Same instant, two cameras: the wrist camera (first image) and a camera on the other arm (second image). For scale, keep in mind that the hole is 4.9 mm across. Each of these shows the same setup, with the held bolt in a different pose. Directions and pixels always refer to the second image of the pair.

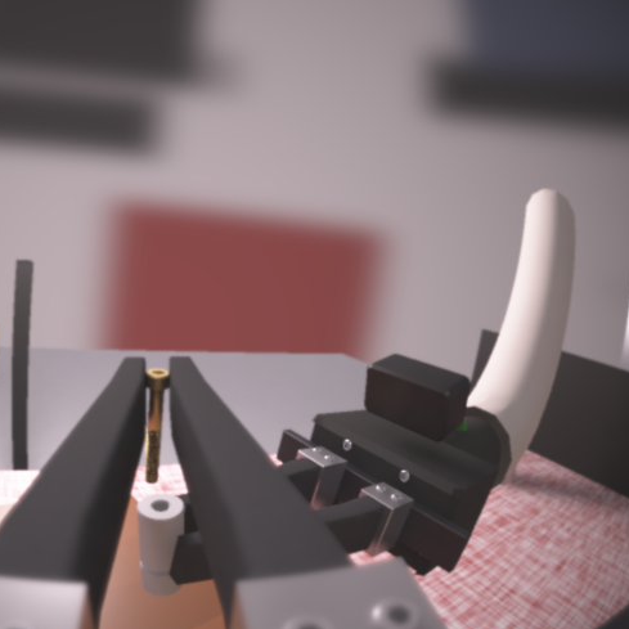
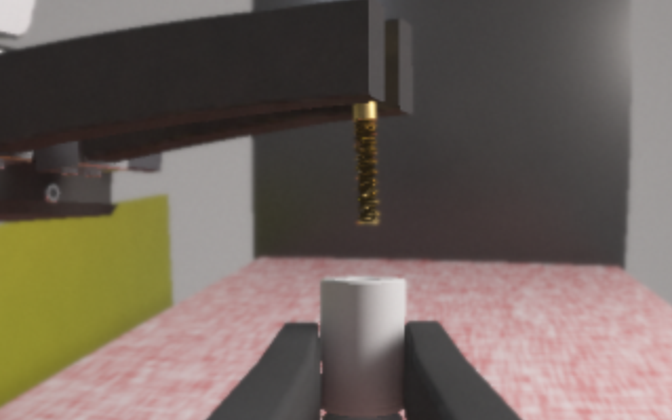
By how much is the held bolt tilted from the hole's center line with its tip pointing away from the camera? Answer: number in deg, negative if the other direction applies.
4

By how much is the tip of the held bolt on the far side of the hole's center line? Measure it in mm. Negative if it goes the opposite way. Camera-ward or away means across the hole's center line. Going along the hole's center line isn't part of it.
2

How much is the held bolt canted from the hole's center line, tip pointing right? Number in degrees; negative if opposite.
2
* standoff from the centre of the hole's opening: 9 mm

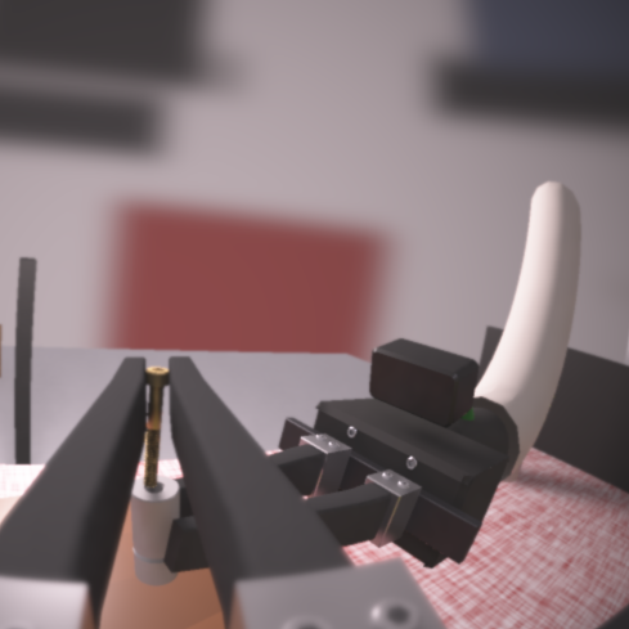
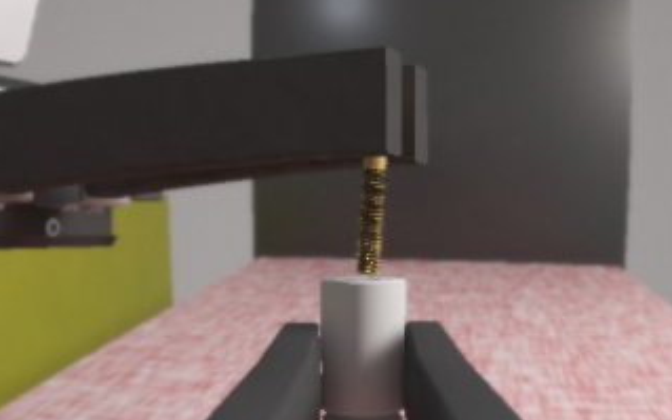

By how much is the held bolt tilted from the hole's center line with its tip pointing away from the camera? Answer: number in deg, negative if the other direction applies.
7

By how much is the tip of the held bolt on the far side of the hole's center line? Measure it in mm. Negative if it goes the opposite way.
1

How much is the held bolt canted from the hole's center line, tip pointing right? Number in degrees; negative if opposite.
-3
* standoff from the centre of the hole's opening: 1 mm

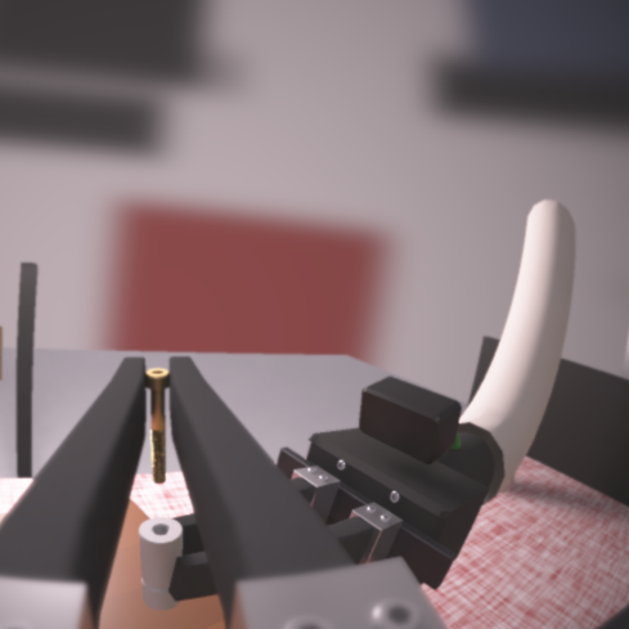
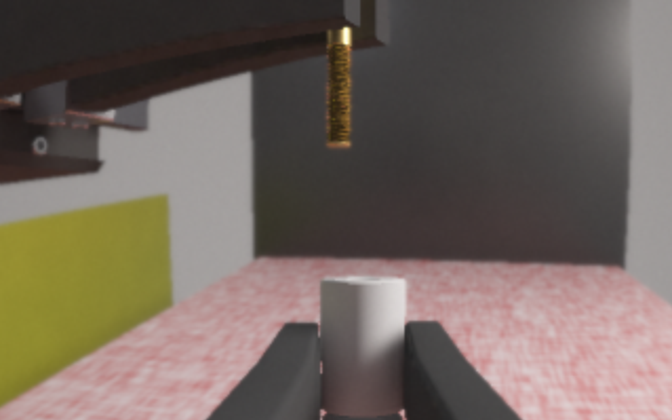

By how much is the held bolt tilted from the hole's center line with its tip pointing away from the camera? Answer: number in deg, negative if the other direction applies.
0

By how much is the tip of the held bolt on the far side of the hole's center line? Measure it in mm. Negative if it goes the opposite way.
2

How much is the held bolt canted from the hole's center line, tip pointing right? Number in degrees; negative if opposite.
0
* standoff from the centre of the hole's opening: 22 mm

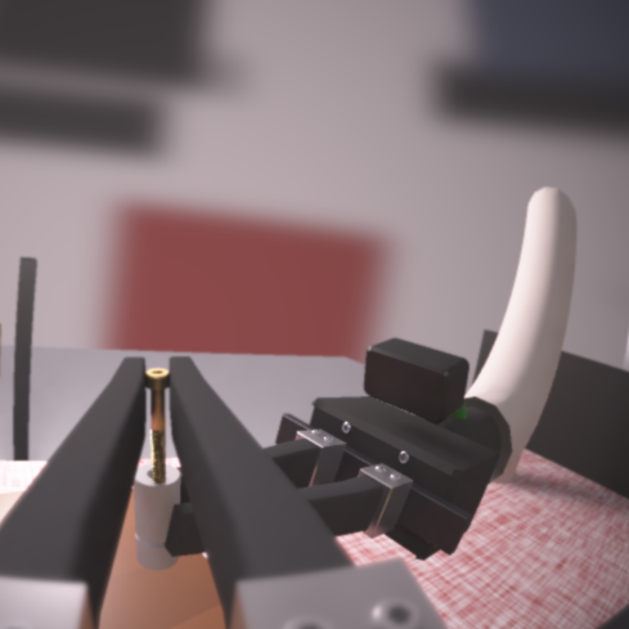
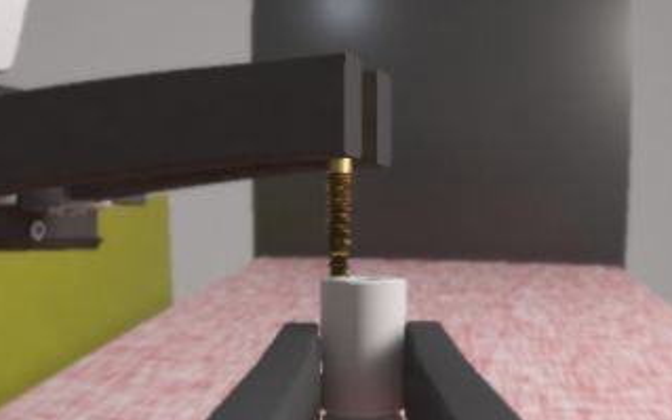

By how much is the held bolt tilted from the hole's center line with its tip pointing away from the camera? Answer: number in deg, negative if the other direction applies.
-1

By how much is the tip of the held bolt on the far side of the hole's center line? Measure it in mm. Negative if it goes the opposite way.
1

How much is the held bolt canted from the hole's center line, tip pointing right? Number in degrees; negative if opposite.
0
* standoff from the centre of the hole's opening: 0 mm

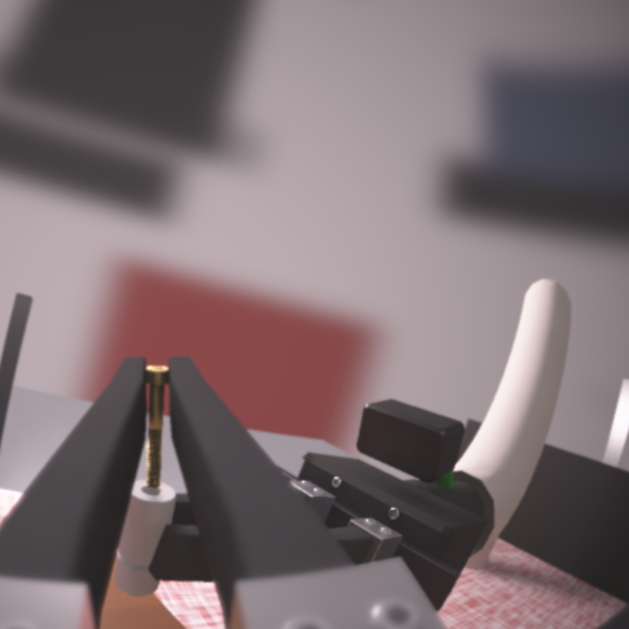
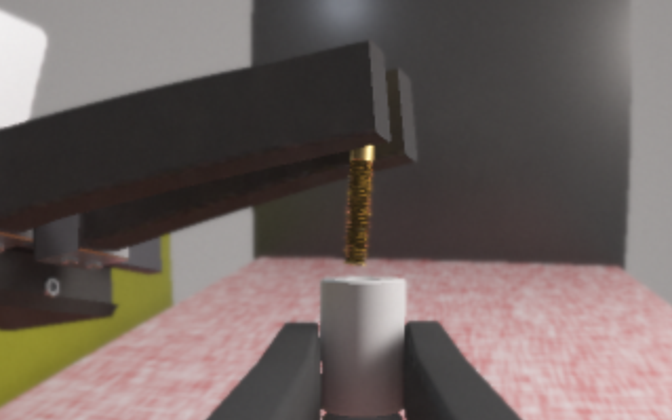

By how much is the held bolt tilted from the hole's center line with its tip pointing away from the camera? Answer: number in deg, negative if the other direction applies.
-5

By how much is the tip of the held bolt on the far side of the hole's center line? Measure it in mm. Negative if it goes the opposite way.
0

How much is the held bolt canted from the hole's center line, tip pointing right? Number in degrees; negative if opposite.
-3
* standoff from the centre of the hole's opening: 2 mm
